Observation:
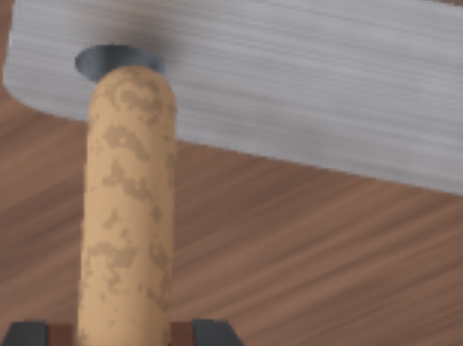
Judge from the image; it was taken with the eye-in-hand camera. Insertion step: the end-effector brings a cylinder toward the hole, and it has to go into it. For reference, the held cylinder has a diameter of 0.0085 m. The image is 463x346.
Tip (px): [134, 70]
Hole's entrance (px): [119, 67]
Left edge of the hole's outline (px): [74, 61]
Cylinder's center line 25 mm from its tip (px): [124, 314]
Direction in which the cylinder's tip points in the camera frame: [0.06, -0.95, 0.30]
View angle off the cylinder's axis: 64 degrees
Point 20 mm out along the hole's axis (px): [94, 256]
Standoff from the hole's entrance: 0.2 mm
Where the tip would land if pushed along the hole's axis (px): [134, 68]
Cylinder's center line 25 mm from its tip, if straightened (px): [102, 310]
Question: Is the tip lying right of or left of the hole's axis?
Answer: Right
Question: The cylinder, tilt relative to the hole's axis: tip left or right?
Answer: Left
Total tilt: 5 degrees
